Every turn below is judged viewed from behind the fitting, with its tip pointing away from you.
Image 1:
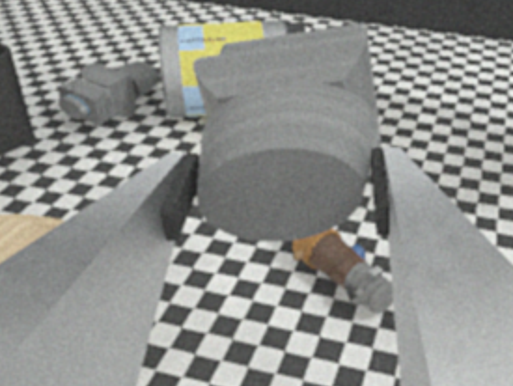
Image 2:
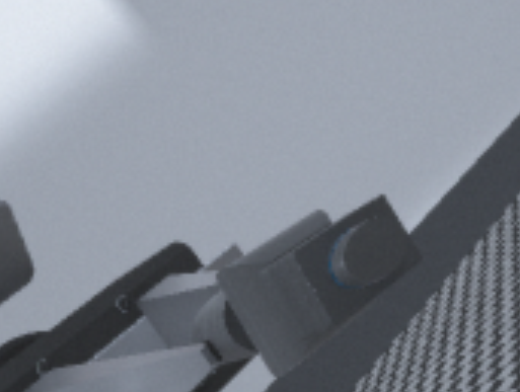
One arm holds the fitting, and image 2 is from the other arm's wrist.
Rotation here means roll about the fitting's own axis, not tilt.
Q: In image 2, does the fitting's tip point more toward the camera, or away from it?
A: Toward
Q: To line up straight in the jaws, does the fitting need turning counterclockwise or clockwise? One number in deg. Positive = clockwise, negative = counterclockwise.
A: +6.6
